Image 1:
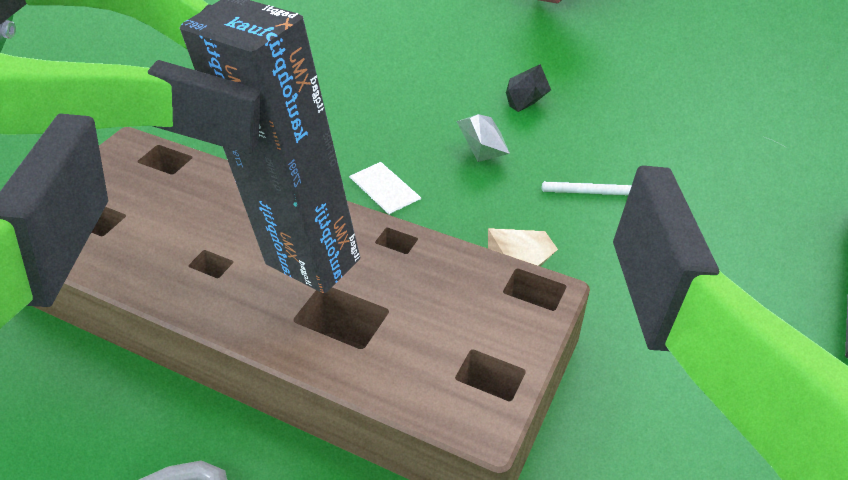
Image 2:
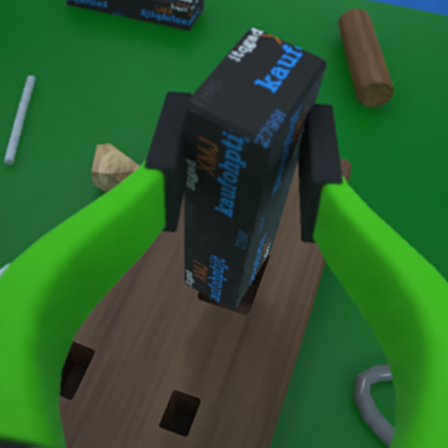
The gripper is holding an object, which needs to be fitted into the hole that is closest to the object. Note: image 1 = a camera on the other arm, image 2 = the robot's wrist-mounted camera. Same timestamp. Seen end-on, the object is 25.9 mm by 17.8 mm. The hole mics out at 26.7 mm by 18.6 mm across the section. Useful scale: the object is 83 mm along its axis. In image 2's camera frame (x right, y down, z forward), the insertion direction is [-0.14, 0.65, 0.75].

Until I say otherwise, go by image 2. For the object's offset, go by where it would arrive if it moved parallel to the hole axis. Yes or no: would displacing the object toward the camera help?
No
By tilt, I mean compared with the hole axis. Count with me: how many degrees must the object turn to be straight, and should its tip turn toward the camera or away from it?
6.3 degrees, toward the camera.
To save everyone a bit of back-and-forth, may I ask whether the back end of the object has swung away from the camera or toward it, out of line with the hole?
Toward
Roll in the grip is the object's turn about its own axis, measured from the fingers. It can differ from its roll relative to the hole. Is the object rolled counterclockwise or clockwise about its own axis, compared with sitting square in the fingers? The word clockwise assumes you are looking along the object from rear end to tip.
Clockwise
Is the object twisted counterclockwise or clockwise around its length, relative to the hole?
Clockwise
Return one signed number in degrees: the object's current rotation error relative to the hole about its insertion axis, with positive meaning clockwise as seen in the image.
9.7
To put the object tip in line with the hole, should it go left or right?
Right
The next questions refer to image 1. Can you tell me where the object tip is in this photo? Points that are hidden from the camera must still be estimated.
[313, 262]
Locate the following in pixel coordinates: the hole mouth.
[341, 315]
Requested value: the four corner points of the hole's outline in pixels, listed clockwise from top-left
[321, 283], [390, 309], [363, 350], [291, 321]
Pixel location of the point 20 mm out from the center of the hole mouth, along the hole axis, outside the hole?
[336, 273]
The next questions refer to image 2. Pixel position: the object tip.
[229, 264]
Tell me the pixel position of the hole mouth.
[234, 275]
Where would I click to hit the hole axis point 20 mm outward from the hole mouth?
[238, 244]
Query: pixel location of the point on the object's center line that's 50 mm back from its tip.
[243, 175]
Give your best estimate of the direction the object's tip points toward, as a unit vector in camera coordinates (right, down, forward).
[-0.15, 0.56, 0.81]
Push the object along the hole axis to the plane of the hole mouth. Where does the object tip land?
[225, 295]
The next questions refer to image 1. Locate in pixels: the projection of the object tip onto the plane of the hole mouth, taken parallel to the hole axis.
[319, 306]
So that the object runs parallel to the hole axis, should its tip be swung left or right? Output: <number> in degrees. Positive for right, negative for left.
-6.2
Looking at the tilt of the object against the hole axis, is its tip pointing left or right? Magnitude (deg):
Right, 6.2 degrees
